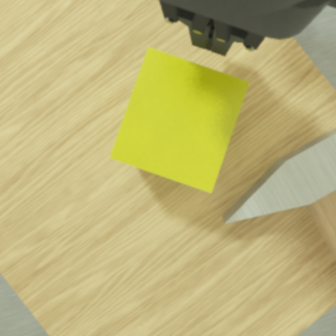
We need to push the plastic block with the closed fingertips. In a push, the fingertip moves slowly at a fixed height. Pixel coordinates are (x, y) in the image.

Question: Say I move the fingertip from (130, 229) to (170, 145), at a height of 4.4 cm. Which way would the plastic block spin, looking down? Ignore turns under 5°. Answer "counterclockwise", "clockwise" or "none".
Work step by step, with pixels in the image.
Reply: In the image, it goes mostly up.
The center of mass is at (181, 123).
The push's line passes through the center of mass.
Pushing up, through the center of mass, slides it with almost no turn.
Answer: none
